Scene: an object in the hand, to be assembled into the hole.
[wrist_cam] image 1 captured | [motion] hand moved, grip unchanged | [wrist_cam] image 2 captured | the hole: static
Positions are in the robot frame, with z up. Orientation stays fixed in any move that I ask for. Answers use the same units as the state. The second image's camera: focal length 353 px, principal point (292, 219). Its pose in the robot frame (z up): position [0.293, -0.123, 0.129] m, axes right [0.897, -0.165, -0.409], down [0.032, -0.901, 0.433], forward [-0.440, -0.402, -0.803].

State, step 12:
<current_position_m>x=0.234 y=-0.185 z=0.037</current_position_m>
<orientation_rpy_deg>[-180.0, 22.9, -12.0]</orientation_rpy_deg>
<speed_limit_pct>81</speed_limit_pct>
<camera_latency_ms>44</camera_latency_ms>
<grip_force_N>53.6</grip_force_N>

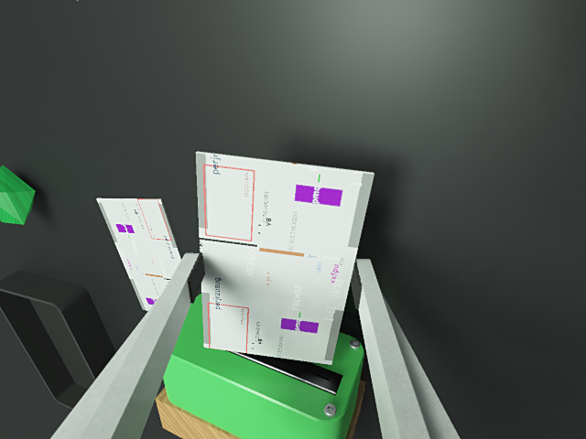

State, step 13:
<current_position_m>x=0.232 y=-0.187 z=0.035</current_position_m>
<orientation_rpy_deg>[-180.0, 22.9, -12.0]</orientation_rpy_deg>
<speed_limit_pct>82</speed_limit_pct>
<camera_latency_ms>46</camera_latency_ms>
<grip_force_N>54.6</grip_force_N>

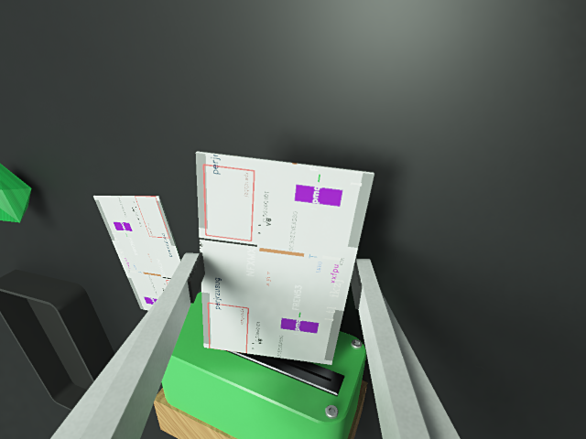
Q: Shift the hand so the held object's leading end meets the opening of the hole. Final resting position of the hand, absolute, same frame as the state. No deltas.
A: x=0.231 y=-0.191 z=0.032
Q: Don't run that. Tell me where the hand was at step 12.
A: x=0.234 y=-0.185 z=0.037
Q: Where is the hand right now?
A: x=0.232 y=-0.187 z=0.035
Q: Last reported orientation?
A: [-180.0, 22.9, -12.0]
